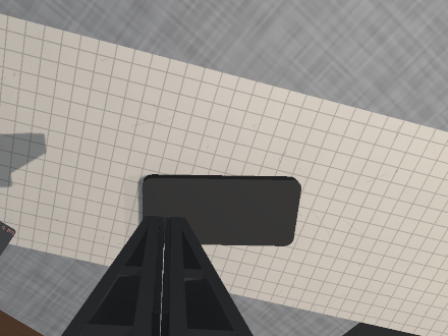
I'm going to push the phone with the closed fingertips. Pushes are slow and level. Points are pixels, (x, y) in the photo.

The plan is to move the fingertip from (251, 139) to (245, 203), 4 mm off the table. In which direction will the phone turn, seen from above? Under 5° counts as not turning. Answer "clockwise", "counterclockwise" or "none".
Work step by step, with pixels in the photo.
In the photo, it goes mostly down.
The center of mass is at (219, 210).
The push's line passes right of the center of mass.
Pushing down, right of the center of mass, turns it clockwise.
Answer: clockwise
